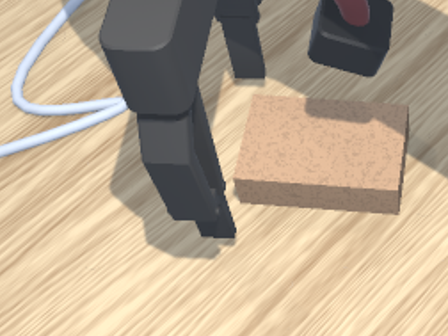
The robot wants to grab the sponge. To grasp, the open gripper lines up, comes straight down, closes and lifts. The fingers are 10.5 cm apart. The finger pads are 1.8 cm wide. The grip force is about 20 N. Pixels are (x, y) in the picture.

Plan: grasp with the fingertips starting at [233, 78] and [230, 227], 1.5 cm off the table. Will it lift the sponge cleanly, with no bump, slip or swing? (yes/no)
no
